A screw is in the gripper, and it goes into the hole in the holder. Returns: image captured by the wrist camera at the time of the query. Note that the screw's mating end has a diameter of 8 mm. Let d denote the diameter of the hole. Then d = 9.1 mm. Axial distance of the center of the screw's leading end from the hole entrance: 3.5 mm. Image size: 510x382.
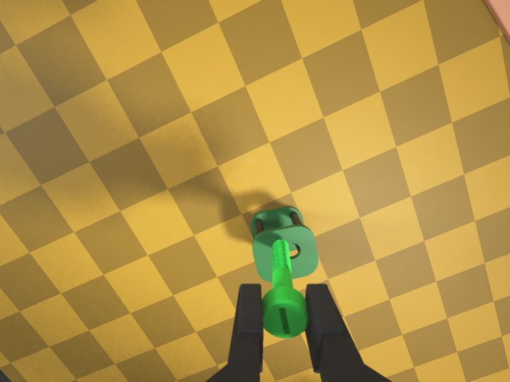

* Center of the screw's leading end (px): (280, 246)
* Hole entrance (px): (291, 251)
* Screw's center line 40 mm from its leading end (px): (283, 301)
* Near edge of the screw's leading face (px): (278, 239)
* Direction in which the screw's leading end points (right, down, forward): [0.08, -0.30, 0.95]
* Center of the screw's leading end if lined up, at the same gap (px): (293, 254)
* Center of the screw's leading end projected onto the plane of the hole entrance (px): (279, 243)
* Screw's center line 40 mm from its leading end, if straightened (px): (295, 299)
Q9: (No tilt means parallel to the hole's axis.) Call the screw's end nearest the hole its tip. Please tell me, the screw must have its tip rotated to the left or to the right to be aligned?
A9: To the left.
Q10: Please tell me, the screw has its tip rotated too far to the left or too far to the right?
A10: Too far to the right.
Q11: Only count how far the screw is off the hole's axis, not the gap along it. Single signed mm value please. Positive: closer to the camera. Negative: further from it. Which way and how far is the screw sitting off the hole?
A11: 6.2
